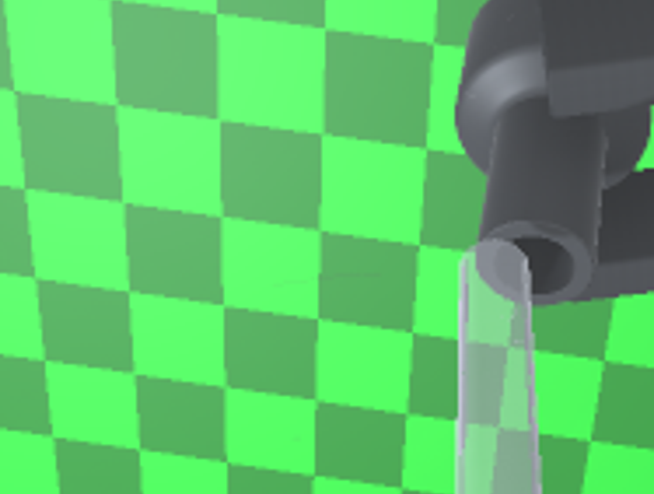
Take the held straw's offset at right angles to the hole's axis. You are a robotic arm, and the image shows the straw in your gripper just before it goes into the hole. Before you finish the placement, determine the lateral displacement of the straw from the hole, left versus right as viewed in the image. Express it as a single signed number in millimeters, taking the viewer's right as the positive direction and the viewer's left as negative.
-6 mm

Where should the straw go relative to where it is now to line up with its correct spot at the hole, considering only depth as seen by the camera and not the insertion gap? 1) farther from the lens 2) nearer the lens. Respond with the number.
1

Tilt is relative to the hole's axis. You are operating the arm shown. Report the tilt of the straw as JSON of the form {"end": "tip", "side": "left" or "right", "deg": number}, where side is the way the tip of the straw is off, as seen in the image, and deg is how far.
{"end": "tip", "side": "left", "deg": 5}

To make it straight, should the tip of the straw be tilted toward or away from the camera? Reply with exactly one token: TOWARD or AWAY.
TOWARD

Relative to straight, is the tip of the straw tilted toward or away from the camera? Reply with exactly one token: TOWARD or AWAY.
AWAY
